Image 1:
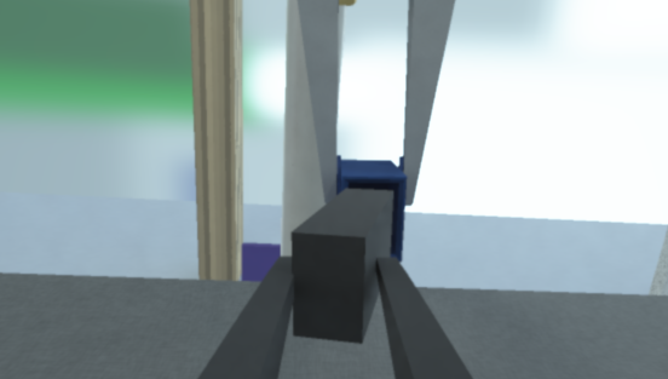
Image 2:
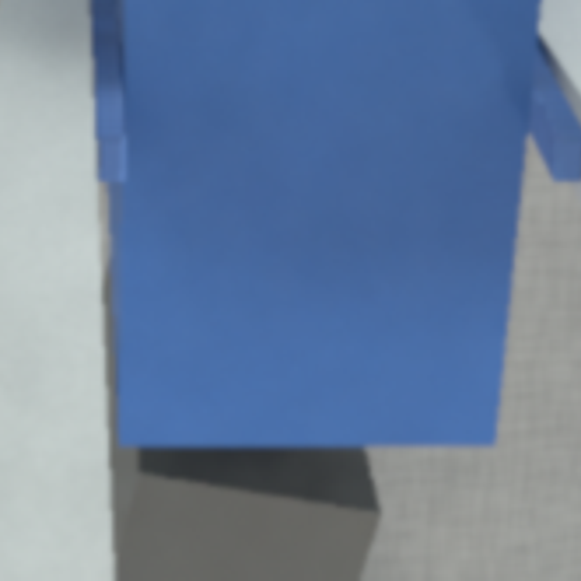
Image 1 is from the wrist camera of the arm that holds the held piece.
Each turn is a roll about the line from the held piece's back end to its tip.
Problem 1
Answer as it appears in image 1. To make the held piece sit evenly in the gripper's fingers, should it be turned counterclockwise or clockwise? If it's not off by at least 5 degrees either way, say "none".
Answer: none
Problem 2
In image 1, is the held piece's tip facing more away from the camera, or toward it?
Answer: away
